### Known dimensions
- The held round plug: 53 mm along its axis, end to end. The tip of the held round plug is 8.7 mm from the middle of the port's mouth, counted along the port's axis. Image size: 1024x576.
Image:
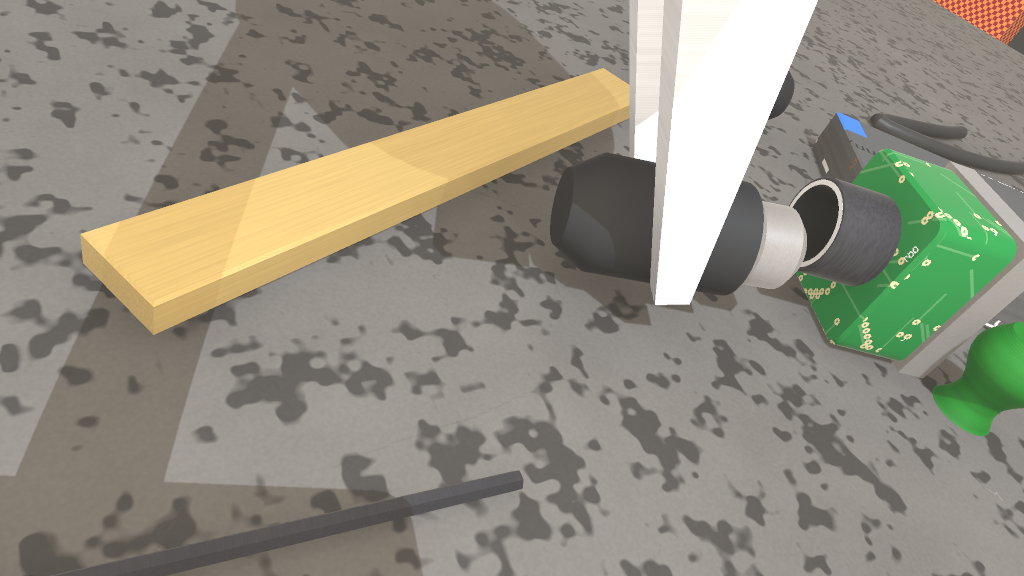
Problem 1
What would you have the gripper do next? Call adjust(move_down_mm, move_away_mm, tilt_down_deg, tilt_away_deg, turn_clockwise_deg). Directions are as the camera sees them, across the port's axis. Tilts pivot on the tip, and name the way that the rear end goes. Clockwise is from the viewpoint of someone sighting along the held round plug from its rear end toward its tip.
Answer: adjust(-7.0, 8.9, -5, -2, 0)
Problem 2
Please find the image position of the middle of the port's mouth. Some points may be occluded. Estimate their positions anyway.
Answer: (809, 223)
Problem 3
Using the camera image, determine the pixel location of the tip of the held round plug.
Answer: (788, 249)
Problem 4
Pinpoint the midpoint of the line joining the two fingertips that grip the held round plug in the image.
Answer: (655, 250)
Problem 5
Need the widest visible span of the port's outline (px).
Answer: 82
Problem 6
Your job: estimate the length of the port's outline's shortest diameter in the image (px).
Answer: 48
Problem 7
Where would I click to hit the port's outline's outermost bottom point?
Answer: (795, 261)
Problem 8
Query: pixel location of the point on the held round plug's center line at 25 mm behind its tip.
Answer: (684, 229)
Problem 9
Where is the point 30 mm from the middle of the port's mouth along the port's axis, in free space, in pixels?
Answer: (696, 188)
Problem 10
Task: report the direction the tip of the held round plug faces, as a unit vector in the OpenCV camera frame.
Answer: [0.97, 0.16, 0.18]
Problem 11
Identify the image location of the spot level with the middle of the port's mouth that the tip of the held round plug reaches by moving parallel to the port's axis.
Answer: (821, 259)
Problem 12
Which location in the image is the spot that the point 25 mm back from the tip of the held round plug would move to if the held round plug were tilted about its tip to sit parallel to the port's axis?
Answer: (688, 220)
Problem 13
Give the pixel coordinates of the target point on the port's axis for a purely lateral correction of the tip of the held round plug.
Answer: (778, 213)
